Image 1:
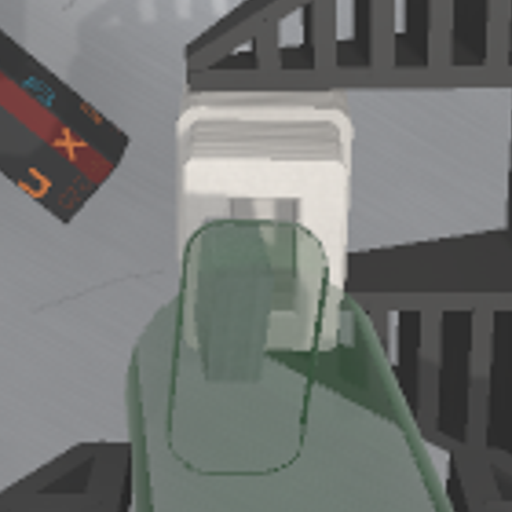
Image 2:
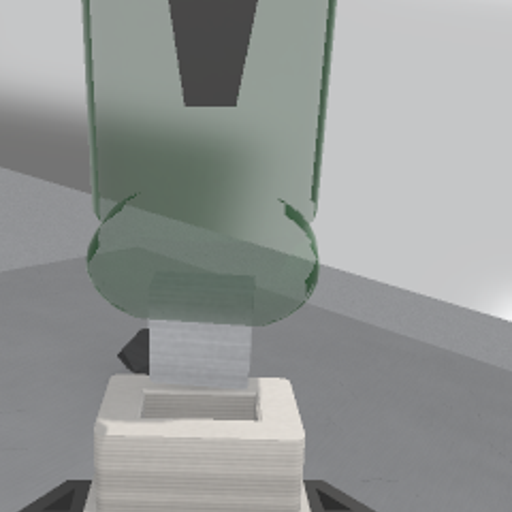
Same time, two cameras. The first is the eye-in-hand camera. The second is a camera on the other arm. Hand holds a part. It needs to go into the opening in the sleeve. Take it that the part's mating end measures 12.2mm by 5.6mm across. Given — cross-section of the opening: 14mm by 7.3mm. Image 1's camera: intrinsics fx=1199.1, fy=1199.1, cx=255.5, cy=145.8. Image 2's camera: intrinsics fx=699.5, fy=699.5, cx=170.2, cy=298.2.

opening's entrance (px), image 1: (262, 258)
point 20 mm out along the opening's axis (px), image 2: (202, 244)
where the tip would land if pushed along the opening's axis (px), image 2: (200, 389)
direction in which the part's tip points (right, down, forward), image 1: [-0.15, -0.40, 0.90]
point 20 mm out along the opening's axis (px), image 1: (262, 361)

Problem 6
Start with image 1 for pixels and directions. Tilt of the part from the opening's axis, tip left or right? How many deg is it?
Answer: left, 9 deg

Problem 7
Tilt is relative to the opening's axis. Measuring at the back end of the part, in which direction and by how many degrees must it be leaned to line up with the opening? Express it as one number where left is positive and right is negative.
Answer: +9°
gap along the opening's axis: 2.1 mm
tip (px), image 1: (223, 265)

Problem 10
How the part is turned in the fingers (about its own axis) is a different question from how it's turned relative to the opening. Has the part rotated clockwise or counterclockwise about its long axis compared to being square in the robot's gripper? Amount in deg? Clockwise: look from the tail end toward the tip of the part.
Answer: clockwise, 6 deg
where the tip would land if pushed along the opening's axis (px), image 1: (224, 256)
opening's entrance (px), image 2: (199, 404)
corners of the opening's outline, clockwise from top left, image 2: (144, 390), (254, 392), (258, 419), (139, 416)
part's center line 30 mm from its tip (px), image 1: (267, 438)
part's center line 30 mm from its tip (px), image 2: (205, 139)
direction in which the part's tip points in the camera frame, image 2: [0.00, 0.90, 0.44]
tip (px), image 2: (200, 374)
